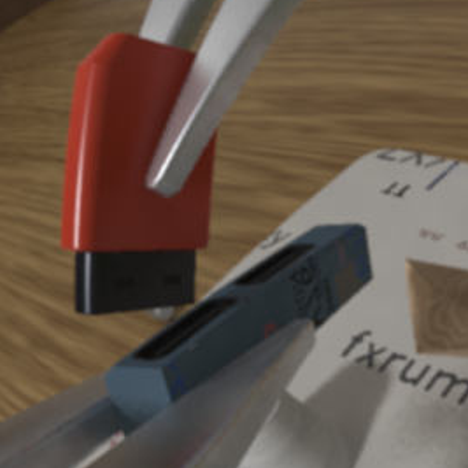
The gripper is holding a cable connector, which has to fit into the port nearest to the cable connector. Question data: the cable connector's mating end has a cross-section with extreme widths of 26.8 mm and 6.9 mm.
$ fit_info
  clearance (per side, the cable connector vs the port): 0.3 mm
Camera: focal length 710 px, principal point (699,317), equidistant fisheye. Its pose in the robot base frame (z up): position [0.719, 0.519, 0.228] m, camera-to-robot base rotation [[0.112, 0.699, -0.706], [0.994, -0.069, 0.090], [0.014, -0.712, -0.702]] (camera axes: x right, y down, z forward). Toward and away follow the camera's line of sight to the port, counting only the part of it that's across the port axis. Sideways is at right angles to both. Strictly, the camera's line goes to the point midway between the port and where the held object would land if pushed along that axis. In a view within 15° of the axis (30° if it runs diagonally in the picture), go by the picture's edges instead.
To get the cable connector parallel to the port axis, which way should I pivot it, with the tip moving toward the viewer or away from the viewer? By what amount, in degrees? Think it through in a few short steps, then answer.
If it were straight, the cable connector would be seen about 74° from end-on
It's seen about 83° from end-on
Its rear end leans 83 - 74 = 9° away from the viewer, so its tip points toward the viewer
Final answer: away, 9°
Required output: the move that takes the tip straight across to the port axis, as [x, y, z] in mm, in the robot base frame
[-6.5, 5.5, -2.8]
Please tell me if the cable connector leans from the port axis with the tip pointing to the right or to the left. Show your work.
Tip at (137,307)
30 mm back along its center line: (146,138)
If it were straight, that would be at (104,141)
The difference has a component of 41.9 px to the right
At about 5.33 px/mm, that's 41.9 / 5.33 = 7.9 mm
Its rear end leans asin(7.9 / 30) = 15° that way, so its tip points to the left
Final answer: left
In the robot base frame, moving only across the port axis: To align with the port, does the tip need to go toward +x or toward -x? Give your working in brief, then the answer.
Move to the right ≈ 8.7 mm, along [-0.58, 0.77, -0.26]
Move away from the viewer ≈ 1.9 mm, along [-0.73, -0.63, -0.26]
x: 8.7 × -0.58 + 1.9 × -0.73 = -6.4 mm
Final answer: -x
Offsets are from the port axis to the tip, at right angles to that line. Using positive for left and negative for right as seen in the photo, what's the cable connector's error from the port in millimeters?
+8.7 mm
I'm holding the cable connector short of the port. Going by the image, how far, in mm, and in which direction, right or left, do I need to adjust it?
8.7 mm, right
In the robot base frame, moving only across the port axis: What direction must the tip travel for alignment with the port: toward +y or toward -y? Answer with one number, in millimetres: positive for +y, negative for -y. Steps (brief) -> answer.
Move to the right ≈ 8.7 mm, along [-0.58, 0.77, -0.26]
Move away from the viewer ≈ 1.9 mm, along [-0.73, -0.63, -0.26]
y: 8.7 × 0.77 + 1.9 × -0.63 = 5.5 mm
Final answer: 5.5
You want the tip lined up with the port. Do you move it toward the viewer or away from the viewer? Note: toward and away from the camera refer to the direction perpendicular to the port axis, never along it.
away
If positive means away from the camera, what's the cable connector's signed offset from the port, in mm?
-1.9 mm
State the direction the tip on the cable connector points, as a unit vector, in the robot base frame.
[0.61, -0.14, -0.78]
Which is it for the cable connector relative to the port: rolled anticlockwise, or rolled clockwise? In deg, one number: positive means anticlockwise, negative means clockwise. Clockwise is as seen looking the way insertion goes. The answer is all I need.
-10
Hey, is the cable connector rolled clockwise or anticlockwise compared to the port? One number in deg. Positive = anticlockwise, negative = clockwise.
-10
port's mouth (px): (187,326)
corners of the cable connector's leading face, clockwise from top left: (70,312), (177,301), (199,304), (90,316)
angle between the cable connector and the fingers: 21°
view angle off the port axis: 72°
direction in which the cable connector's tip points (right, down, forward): [-0.08, 0.99, 0.10]
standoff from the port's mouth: 6.8 mm
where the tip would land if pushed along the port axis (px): (146,342)
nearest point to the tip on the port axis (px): (179,292)
